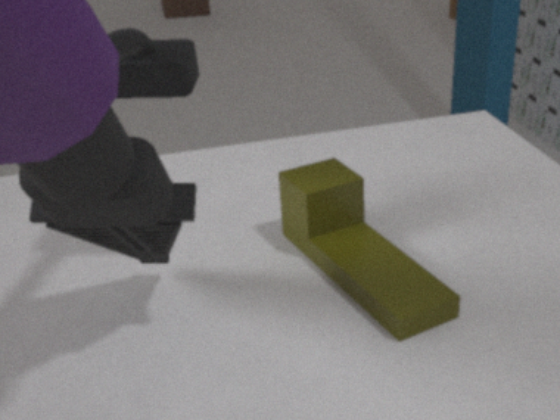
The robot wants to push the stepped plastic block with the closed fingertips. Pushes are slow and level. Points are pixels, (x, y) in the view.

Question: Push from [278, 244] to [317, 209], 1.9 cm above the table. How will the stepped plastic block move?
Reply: It slides, and turns clockwise by about 25° (seen from above).
